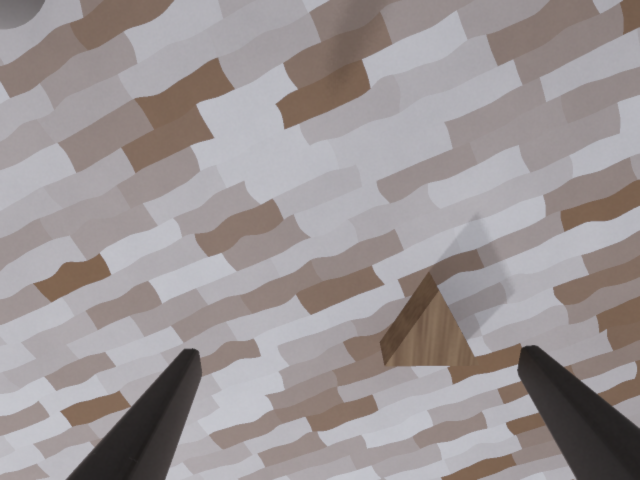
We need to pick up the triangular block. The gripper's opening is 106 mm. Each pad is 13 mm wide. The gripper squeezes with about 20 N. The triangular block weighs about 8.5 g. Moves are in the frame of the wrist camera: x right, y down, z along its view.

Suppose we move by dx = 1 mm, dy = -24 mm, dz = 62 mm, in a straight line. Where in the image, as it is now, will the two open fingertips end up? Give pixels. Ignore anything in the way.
(238, 274) and (459, 272)

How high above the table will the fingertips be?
-12 mm

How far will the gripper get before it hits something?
About 56 mm

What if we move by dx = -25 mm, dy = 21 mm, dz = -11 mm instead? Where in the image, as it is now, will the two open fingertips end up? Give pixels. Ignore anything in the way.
(109, 438) and (452, 436)

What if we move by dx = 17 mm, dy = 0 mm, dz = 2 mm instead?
(252, 360) and (567, 358)

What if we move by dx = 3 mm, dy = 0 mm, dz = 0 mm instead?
(209, 362) and (528, 359)

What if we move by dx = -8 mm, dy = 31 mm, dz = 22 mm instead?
(197, 426) and (472, 425)

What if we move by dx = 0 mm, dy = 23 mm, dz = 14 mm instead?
(211, 413) and (501, 411)

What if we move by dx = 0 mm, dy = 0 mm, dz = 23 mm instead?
(217, 345) and (490, 342)
